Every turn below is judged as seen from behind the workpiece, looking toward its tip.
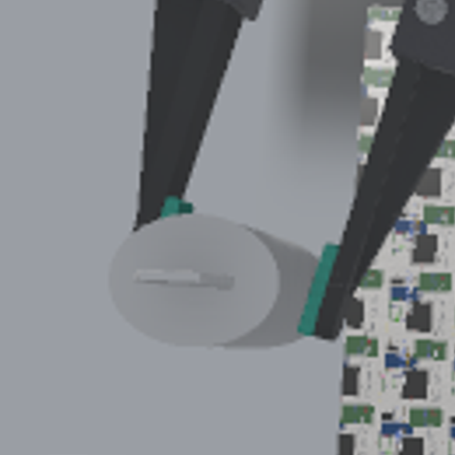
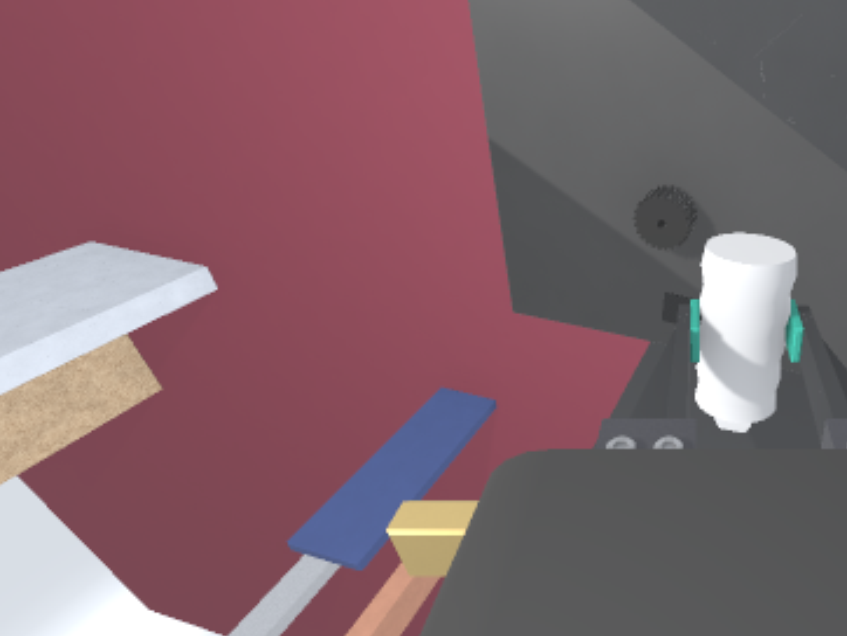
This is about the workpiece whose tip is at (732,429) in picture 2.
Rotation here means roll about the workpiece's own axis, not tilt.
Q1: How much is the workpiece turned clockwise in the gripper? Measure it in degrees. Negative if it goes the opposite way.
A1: 13

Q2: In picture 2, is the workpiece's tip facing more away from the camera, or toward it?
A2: away
